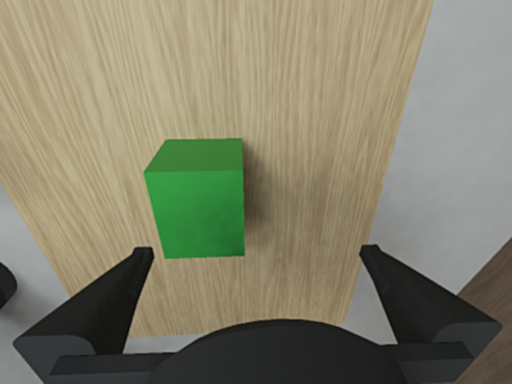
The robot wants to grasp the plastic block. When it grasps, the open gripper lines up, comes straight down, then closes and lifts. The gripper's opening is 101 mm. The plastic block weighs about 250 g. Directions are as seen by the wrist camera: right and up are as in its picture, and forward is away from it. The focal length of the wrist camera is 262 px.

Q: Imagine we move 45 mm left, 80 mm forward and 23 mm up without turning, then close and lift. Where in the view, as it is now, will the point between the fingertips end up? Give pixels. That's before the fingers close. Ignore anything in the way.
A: [201, 198]

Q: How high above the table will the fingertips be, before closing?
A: 32 mm

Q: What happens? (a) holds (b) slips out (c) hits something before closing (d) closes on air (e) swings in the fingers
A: a

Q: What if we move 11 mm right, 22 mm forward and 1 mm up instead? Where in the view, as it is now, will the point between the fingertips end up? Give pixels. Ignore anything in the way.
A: [278, 239]

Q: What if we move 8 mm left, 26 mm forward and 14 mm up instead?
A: [245, 216]
